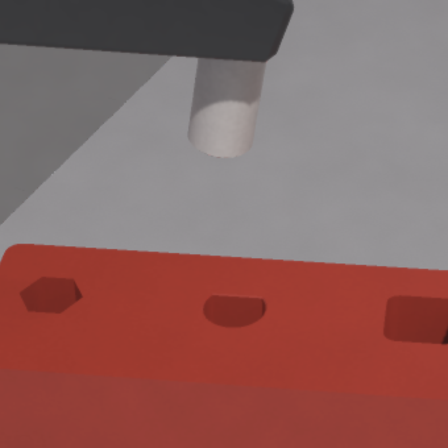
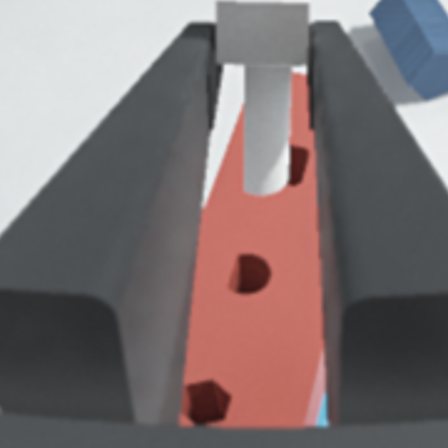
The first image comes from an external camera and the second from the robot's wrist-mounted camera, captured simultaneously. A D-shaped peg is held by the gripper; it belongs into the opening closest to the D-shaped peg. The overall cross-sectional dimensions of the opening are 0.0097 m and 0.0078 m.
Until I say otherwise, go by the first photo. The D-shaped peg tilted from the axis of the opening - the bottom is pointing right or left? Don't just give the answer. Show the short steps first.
Bottom at [220, 139]
10 mm back along its center line: [229, 79]
If it were straight, that would be at [217, 77]
The difference has a component of 11.9 px right
At about 7.33 px/mm, that's 11.9 / 7.33 = 1.6 mm
Its top leans asin(1.6 / 10) = 9° that way, so its bottom points left
Answer: Left
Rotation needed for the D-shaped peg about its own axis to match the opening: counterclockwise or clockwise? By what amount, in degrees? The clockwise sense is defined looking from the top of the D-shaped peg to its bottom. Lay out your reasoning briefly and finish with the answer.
Across its bottom, its midline runs from [187, 137] to [252, 141]
Matched to the opening, that would run from [188, 133] to [252, 145]
So it's rolled about 14° counterclockwise
Answer: Clockwise, 14 deg
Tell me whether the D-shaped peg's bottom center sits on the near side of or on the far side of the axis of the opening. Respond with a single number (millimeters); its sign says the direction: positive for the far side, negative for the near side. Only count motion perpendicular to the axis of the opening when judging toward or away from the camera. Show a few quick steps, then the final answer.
The first photo: bottom at [220, 139], opening at [234, 307]
The second photo: bottom at [259, 177], opening at [246, 273]
Let g be the gap along the axis, d the offset away from the first photo's camera, and s the offset to the right in the first photo
s ≈ -1.0 mm
In the first photo it looks 23.6 mm out along the axis: 0.78 g + 0.62 d = 23.6
In the second photo it looks 3.8 mm across the axis (right is positive): -0.99 d + 0.17 s = 3.8
Solving: g = 33.4 mm, d = -4.0 mm
Answer: -4.0
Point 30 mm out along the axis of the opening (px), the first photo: [227, 144]
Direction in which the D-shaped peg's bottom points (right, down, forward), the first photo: [-0.16, 0.77, 0.62]
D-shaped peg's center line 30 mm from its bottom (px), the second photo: [262, 28]
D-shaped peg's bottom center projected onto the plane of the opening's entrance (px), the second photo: [266, 278]
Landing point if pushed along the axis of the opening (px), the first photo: [228, 323]
